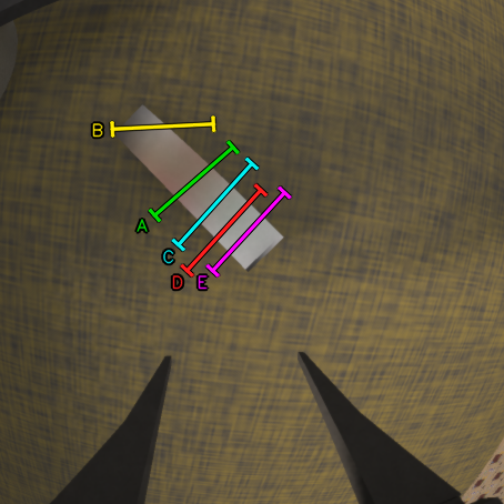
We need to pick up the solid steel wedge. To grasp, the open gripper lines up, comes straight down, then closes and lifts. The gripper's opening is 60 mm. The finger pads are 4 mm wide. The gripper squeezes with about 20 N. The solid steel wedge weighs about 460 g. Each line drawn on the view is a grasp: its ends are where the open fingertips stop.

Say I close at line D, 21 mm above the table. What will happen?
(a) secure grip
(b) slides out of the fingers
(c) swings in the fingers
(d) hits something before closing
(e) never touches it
a
